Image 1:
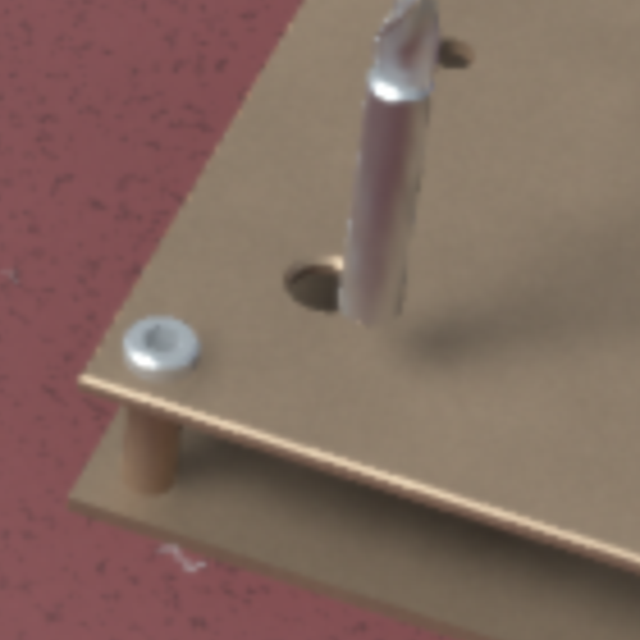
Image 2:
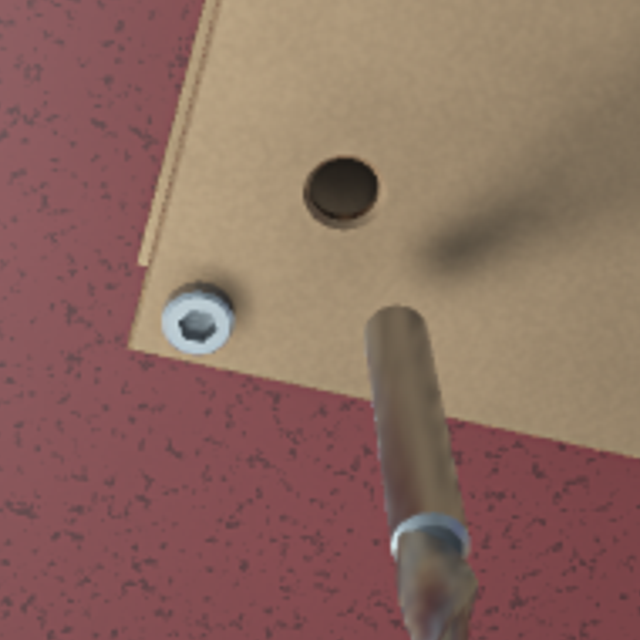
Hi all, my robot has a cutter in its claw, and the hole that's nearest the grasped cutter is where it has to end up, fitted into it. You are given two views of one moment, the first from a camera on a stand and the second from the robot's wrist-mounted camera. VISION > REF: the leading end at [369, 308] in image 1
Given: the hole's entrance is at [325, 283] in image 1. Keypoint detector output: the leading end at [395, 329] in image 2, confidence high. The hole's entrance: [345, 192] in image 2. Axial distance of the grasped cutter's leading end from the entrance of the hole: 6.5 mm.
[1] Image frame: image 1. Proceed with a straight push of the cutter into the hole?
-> No. Move the cutter 4.1 mm to the left and 9.7 mm away from the viewer. Then push it straight in.
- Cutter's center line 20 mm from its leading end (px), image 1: [394, 133]
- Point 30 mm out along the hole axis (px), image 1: [360, 22]
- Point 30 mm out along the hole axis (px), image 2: [372, 406]
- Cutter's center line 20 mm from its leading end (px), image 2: [421, 487]
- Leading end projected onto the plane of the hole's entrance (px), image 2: [388, 287]
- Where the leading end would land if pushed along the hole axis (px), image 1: [361, 363]
